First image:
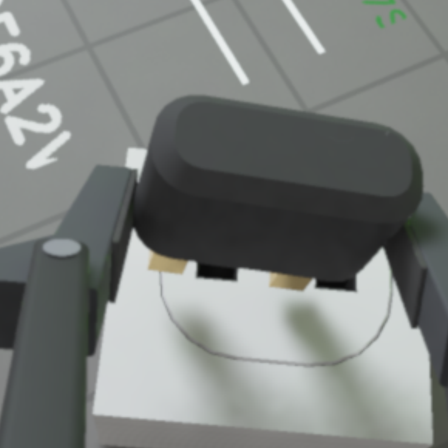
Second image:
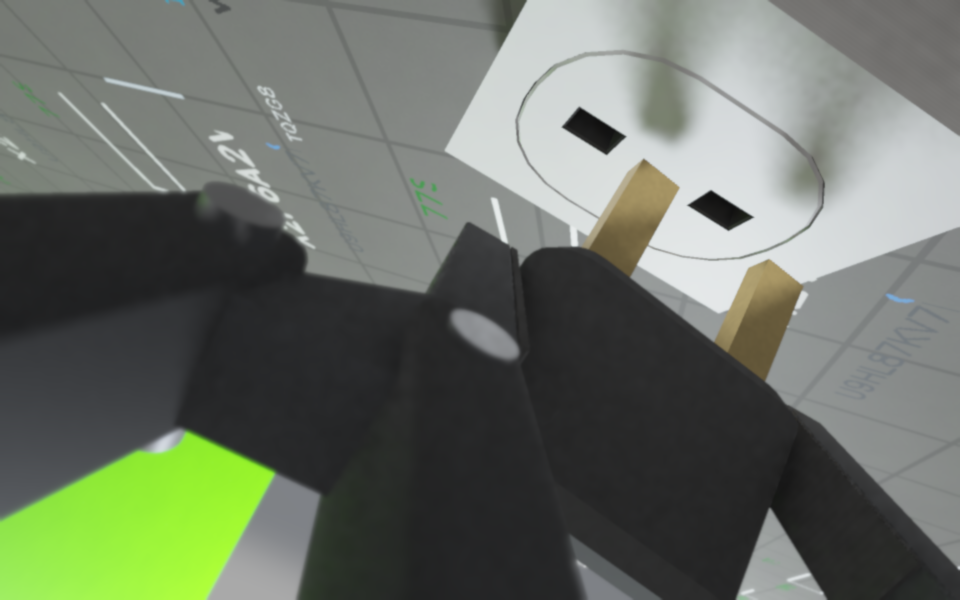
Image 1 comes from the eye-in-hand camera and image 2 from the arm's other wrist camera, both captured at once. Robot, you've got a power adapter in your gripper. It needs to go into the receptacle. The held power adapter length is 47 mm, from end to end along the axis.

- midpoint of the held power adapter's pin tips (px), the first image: [226, 271]
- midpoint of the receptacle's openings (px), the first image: [276, 271]
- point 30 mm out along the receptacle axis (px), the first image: [297, 200]
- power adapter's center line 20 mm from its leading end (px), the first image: [251, 226]
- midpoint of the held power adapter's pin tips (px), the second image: [716, 226]
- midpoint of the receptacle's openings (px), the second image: [657, 172]
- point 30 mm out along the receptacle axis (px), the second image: [589, 357]
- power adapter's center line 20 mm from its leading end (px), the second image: [658, 341]
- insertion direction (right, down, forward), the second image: [0.39, -0.84, 0.38]
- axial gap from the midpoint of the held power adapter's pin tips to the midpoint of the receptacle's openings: 5 mm
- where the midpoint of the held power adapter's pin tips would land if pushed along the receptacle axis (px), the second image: [725, 197]
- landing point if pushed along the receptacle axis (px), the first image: [224, 281]

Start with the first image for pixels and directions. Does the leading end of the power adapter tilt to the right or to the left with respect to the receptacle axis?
left

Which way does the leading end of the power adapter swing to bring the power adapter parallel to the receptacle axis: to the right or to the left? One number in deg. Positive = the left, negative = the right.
-8

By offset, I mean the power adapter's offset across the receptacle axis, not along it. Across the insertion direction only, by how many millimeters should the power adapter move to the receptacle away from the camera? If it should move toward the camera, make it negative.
+4 mm

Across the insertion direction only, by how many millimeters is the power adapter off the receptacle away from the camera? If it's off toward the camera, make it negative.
-4 mm

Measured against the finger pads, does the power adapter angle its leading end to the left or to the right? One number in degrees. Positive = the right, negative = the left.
-8
